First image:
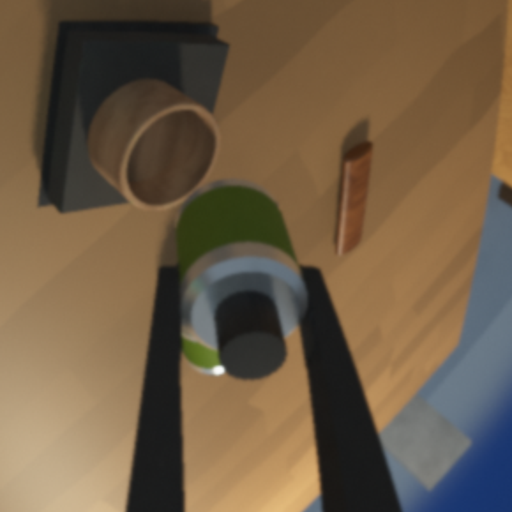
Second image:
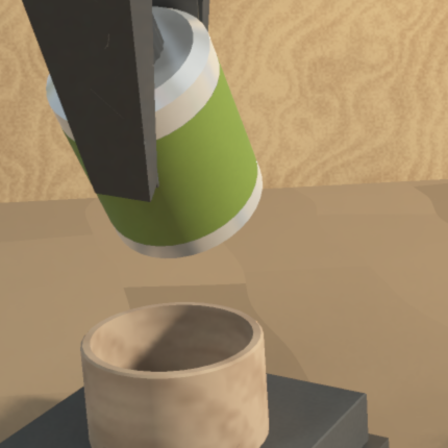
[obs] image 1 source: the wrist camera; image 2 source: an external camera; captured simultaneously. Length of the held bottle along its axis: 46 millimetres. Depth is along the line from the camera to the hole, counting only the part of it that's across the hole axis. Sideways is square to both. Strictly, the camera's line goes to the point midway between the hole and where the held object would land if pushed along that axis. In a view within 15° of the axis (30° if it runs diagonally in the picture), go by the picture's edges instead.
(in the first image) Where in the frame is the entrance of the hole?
[173, 159]

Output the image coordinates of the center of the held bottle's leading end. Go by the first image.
[228, 221]

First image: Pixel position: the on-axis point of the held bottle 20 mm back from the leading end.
[237, 271]

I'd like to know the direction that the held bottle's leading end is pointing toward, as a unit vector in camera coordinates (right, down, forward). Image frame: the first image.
[0.01, -0.65, 0.76]

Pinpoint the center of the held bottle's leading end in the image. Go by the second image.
[190, 204]

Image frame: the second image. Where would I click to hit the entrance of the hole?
[171, 336]

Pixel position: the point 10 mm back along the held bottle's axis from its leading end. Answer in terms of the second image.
[172, 165]

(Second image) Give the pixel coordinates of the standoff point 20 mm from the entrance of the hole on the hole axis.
[162, 228]

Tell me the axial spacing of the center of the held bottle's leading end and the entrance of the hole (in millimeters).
24.3

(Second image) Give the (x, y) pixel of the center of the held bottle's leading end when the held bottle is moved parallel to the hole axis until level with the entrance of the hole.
[199, 337]

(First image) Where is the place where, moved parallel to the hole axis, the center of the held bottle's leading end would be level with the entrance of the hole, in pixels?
[173, 175]

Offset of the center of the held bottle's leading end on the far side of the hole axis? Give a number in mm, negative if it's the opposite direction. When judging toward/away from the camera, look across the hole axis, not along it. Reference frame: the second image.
-1.7

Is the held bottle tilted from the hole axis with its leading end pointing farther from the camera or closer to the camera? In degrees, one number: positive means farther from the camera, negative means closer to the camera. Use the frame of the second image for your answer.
29

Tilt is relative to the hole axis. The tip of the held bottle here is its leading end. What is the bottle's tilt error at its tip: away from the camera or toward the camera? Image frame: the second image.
The tip is off by 29° away from the camera.

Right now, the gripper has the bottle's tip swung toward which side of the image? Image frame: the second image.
Right

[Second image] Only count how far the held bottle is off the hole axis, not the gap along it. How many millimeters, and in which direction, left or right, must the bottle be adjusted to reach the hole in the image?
5.0 mm, left

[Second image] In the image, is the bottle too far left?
No

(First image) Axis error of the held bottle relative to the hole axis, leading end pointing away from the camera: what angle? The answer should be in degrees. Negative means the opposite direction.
25
